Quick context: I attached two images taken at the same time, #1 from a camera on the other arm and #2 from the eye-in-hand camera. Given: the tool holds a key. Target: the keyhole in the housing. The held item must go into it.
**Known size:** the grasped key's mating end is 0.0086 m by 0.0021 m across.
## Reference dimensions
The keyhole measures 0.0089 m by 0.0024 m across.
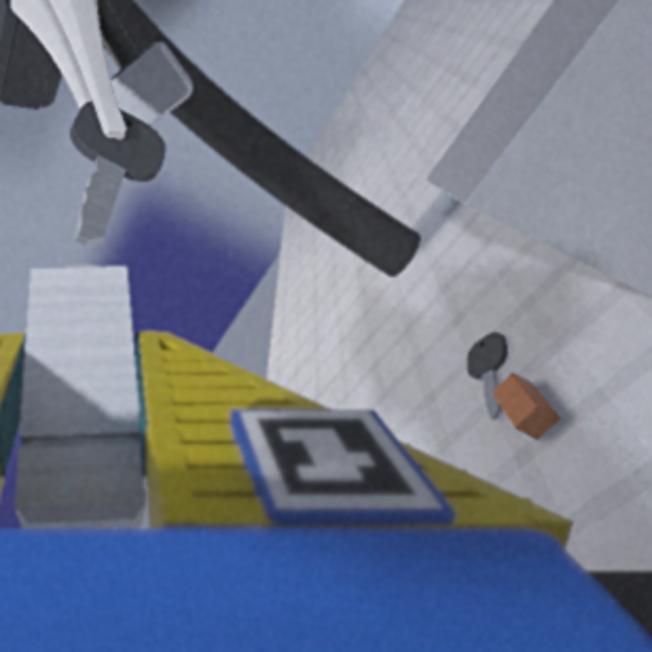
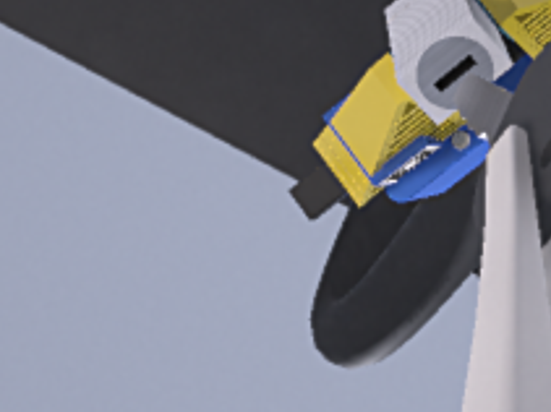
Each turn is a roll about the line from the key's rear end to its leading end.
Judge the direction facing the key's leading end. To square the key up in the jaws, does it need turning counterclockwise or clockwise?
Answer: counterclockwise
